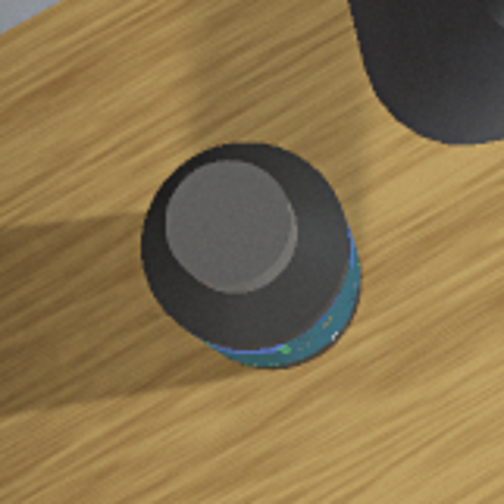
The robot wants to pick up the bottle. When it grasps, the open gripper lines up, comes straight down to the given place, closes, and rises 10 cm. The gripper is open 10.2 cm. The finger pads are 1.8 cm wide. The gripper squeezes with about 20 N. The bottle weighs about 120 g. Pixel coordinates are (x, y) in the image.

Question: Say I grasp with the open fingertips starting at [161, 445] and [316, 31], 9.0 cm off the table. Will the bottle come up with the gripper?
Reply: Yes.
